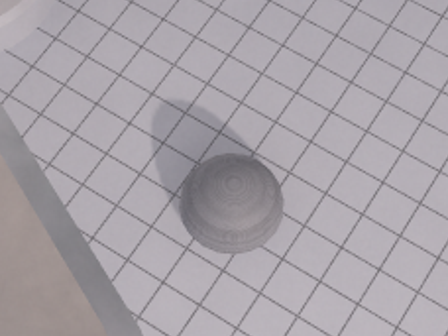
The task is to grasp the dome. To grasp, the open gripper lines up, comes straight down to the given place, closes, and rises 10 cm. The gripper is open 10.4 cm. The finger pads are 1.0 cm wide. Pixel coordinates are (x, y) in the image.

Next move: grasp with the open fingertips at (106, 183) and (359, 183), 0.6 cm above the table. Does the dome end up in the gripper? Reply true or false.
true
